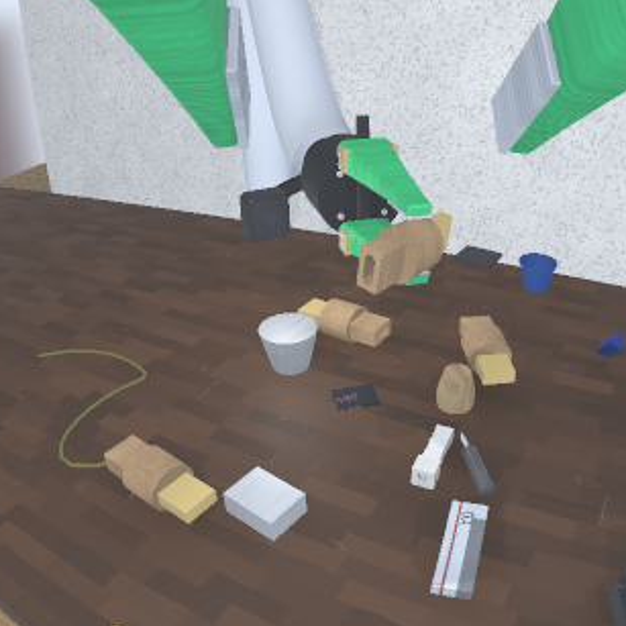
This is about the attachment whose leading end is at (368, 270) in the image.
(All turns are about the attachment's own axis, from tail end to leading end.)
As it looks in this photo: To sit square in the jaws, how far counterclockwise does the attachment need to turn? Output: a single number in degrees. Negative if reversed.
+9
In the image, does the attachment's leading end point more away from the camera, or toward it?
toward
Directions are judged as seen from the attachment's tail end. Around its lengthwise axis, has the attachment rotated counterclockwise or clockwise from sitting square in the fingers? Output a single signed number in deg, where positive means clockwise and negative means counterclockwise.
-9
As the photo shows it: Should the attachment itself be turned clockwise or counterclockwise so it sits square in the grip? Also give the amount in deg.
counterclockwise, 9°
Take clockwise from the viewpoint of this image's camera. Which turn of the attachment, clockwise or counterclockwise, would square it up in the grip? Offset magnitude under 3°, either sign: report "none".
counterclockwise
